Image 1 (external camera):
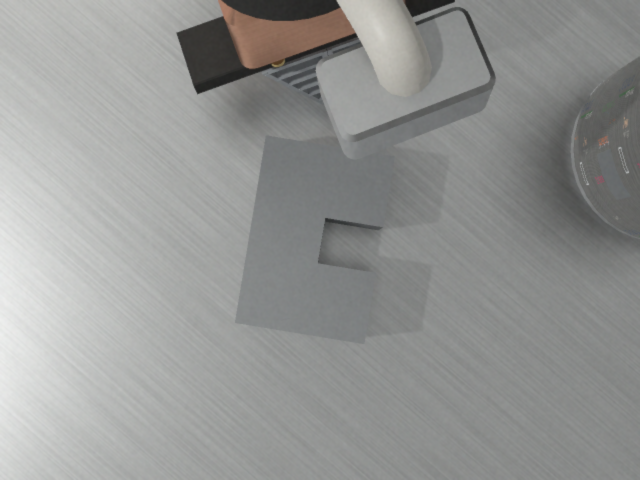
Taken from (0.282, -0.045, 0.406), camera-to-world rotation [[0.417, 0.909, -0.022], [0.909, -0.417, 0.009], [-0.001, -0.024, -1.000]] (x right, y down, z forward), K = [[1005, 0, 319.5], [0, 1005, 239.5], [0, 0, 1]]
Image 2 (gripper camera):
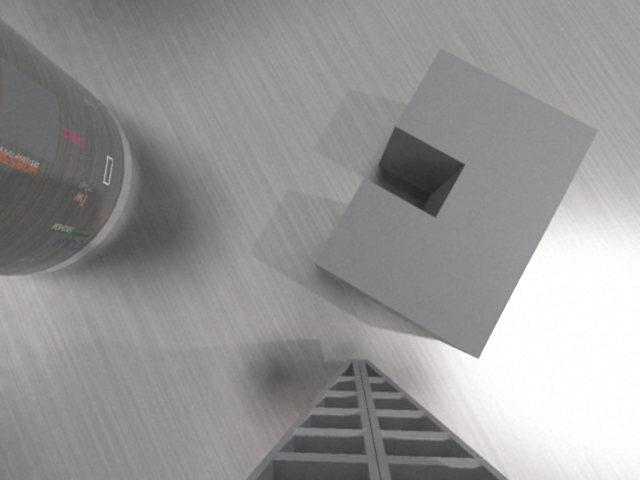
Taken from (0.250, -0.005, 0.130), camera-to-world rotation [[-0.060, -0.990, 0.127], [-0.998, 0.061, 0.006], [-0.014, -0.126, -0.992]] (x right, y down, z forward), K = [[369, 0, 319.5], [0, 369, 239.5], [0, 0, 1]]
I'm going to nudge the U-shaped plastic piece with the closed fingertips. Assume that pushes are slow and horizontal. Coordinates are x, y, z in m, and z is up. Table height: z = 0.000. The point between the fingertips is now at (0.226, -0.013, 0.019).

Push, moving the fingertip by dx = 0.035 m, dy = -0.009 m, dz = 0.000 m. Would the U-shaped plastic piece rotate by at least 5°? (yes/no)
yes
